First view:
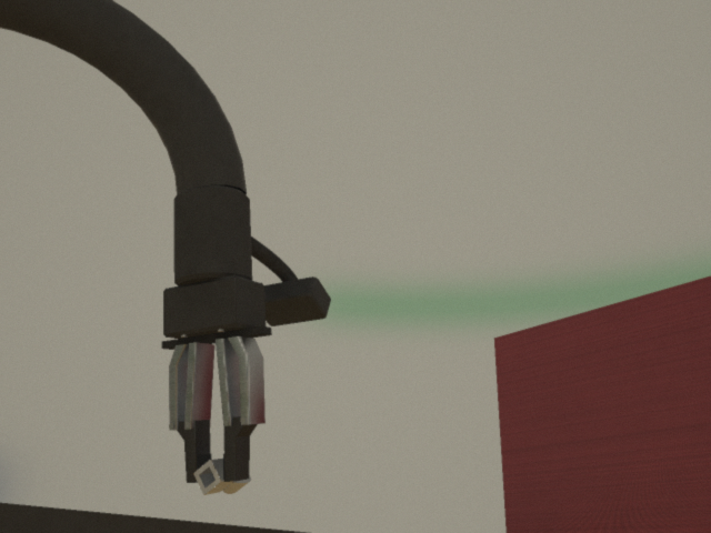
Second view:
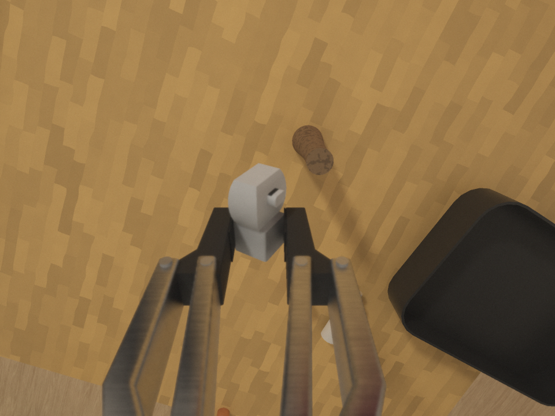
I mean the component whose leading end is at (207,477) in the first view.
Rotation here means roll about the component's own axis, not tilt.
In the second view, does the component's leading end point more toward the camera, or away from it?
away

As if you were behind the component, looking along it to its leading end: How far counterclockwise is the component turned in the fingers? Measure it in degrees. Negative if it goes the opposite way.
-30

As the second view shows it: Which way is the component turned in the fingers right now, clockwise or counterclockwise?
clockwise
